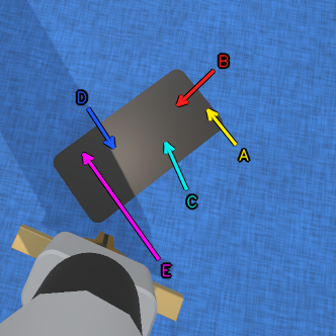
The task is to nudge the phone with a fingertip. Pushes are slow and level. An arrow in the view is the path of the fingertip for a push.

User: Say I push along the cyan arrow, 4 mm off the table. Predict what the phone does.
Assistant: It slides, and turns counterclockwise by about 20° (seen from above).
